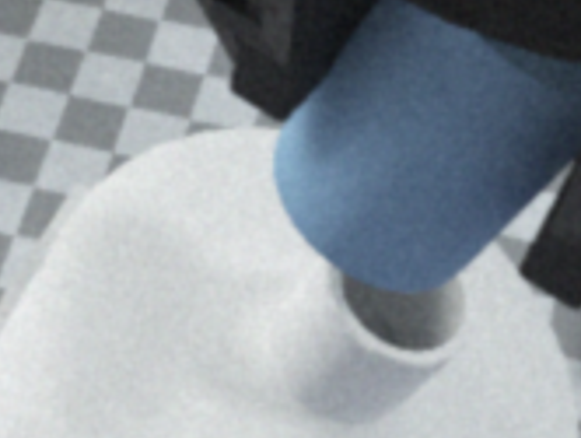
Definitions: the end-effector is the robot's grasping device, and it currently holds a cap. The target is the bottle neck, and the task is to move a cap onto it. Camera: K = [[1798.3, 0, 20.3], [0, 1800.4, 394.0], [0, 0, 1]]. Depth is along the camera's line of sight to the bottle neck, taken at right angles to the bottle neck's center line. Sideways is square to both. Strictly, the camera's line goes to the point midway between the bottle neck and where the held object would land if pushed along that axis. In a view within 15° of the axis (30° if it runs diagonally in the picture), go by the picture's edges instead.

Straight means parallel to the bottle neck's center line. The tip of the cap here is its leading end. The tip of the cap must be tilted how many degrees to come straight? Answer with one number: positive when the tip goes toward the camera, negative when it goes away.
-6°

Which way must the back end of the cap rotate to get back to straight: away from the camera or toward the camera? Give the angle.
Toward the camera, 6°

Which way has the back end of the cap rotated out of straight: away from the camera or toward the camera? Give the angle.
Away from the camera, 6°

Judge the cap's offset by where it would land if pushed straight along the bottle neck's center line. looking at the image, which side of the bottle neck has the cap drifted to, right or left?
left

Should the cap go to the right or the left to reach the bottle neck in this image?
The right

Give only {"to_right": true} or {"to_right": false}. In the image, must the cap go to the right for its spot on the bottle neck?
{"to_right": true}
